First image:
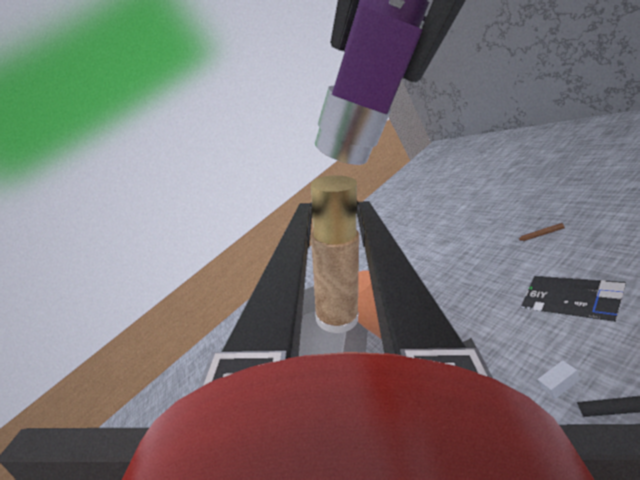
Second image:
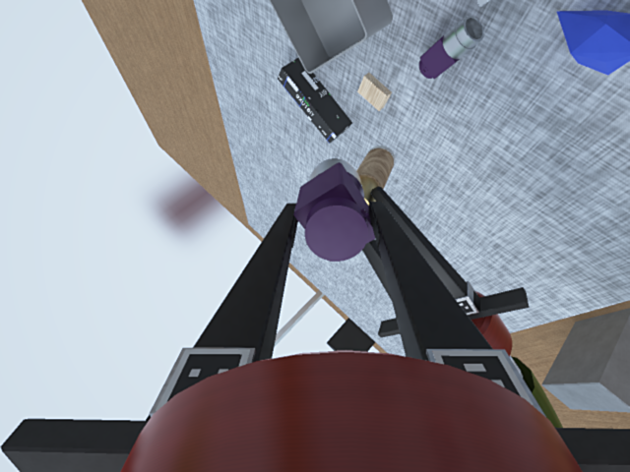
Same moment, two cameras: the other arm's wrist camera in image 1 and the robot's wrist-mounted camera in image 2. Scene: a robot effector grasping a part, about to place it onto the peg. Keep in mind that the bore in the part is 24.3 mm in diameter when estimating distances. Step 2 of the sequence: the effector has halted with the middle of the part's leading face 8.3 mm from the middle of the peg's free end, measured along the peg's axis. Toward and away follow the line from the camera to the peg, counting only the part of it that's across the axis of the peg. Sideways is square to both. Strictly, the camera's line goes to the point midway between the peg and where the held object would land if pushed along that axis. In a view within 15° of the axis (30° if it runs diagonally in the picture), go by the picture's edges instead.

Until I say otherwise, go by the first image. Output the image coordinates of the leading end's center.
[341, 151]

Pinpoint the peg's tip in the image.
[333, 182]

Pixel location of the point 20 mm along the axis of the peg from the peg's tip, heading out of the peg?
[332, 141]

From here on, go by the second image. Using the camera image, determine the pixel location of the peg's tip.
[354, 208]

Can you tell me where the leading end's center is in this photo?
[334, 181]

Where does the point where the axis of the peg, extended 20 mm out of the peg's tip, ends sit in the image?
[346, 224]

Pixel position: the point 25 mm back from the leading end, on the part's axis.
[334, 195]

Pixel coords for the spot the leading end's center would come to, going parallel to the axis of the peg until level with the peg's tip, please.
[337, 176]

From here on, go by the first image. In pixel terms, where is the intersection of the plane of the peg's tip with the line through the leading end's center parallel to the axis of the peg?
[341, 166]

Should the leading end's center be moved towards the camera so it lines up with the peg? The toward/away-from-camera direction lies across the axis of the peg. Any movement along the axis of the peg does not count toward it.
yes

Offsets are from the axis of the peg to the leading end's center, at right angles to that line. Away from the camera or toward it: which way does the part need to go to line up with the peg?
toward

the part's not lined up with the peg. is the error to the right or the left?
to the right

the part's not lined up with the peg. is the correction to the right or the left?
to the left

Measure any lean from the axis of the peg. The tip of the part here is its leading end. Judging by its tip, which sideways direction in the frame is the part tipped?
Left

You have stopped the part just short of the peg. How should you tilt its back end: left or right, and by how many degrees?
Left, 20°

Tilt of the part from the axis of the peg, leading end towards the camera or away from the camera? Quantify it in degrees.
5° away

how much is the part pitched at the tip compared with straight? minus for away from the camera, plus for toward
-5°
